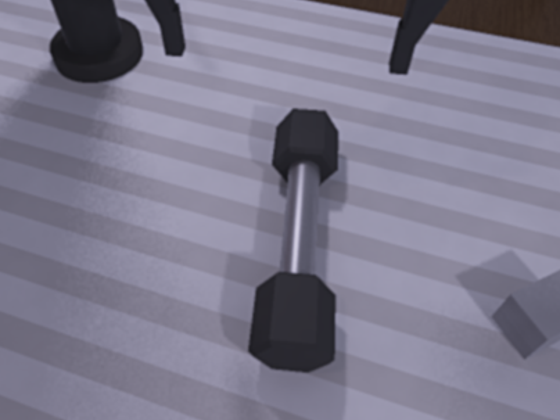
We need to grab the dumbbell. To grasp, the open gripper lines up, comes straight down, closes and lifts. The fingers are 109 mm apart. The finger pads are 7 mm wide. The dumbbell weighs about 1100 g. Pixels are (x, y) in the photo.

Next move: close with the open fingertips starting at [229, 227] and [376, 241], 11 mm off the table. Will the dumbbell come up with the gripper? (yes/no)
yes
